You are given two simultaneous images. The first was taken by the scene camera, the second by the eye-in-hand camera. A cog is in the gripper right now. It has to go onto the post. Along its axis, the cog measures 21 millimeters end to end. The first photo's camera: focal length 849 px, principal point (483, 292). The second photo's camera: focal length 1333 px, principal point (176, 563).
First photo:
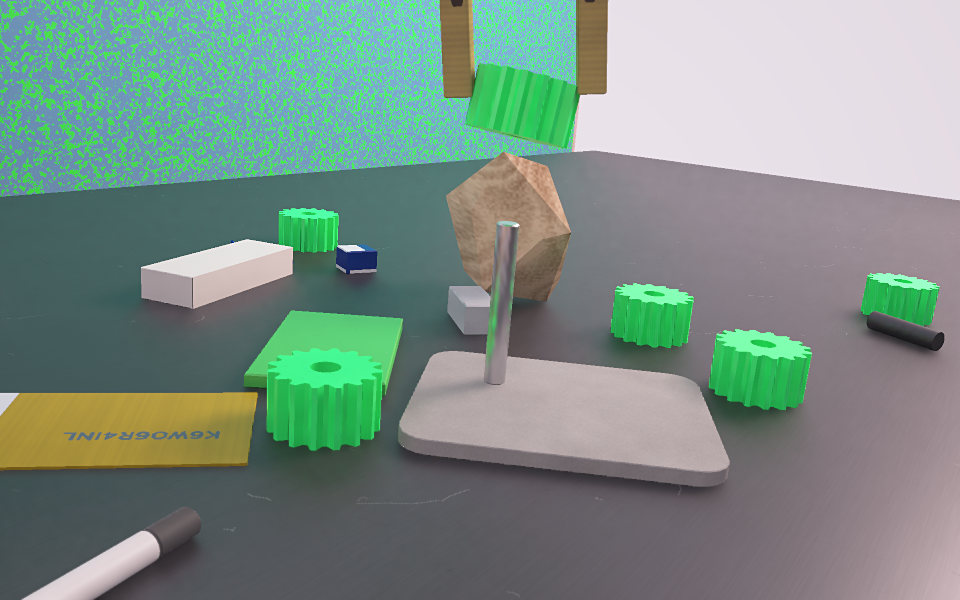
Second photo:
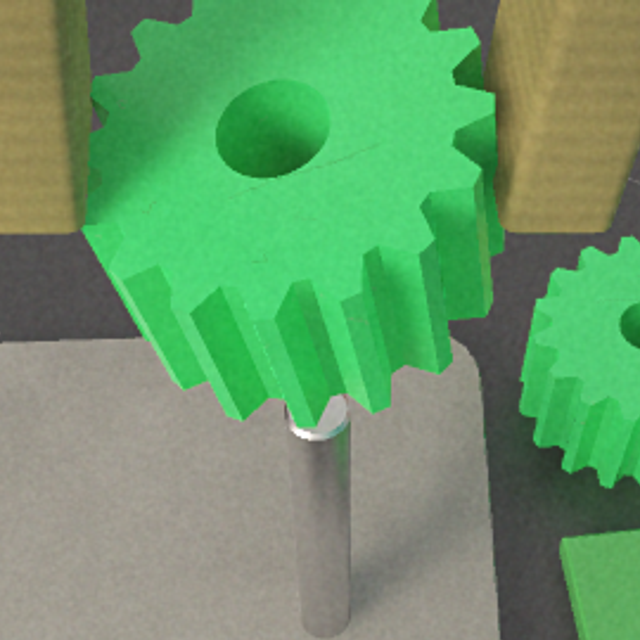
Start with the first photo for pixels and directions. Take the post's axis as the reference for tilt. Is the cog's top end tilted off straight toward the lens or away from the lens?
Away from the lens, 6.5 degrees.
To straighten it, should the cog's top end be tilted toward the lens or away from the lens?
Toward the lens, 6.5 degrees.
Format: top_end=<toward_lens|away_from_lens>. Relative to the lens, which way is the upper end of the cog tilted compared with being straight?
top_end=away_from_lens
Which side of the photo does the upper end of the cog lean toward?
The right.
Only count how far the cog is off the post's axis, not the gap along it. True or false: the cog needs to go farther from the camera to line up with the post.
False
